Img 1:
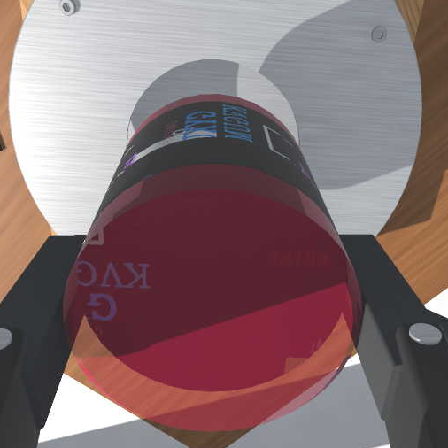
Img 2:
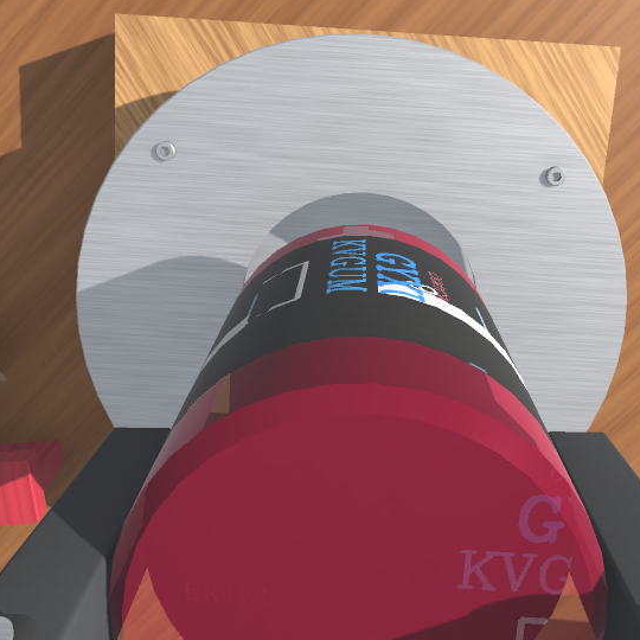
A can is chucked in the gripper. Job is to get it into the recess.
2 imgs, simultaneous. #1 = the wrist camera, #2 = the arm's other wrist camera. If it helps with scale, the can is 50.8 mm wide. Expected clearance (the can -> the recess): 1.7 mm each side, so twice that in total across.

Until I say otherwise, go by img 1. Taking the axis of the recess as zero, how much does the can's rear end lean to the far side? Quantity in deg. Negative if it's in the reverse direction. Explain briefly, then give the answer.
If it were straight, the can would be seen about 22° from end-on
It's seen about 22° from end-on
Its rear end leans 22 - 22 = 0°
So: 0
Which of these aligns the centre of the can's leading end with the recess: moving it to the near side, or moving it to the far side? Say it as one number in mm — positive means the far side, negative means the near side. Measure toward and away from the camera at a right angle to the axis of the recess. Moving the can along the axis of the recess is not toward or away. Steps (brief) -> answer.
Img 1: leading end at (214, 189), recess at (214, 152)
Img 2: leading end at (359, 350), recess at (359, 308)
Let g be the gap along the axis, d the offset away from img 1's camera, and s the offset to the right in img 1
s ≈ 0.0 mm
In img 1 it looks 9.7 mm out along the axis: 0.31 g + 0.95 d = 9.7
In img 2 it looks 7.9 mm out along the axis: 0.36 g - 0.93 d = 7.9
Solving: g = 26.2 mm, d = 1.7 mm
So: -1.7
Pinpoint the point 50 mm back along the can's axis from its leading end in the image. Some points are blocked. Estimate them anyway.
(214, 288)
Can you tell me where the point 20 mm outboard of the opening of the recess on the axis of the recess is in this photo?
(214, 175)
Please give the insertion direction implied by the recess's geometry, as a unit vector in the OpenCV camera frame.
[-0.05, -0.55, 0.83]
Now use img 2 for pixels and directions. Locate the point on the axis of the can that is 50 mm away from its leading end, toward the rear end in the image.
(358, 528)
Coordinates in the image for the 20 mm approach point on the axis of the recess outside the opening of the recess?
(359, 344)
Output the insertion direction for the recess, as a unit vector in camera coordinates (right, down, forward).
[0.00, -0.19, 0.98]
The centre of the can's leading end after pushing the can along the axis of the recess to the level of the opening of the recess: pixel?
(359, 301)
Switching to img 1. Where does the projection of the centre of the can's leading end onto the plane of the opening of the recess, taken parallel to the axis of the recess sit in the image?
(214, 157)
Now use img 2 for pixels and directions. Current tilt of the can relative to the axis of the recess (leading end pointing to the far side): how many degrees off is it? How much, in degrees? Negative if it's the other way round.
0
